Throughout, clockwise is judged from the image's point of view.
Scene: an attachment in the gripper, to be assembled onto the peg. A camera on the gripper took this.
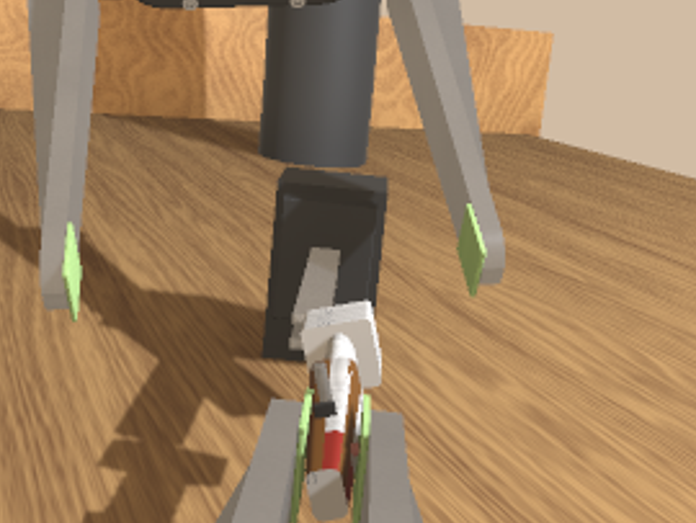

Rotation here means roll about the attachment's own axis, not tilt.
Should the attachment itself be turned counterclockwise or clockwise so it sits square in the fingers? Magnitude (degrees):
clockwise, 17°
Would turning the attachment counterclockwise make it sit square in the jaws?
no
